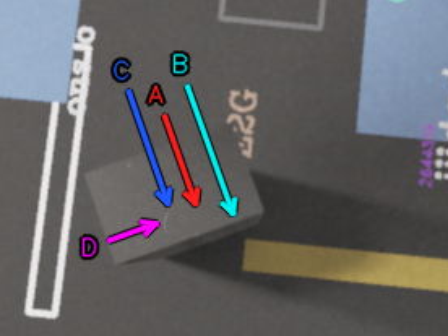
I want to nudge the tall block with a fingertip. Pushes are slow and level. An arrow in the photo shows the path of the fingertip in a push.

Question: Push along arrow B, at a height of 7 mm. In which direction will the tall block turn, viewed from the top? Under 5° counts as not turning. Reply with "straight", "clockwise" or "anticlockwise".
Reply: clockwise

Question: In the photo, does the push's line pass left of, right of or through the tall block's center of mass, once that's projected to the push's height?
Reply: Right of it

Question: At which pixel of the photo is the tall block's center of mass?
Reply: (189, 204)

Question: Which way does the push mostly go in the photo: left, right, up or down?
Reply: down

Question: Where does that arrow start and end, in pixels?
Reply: From (187, 86) to (233, 213)
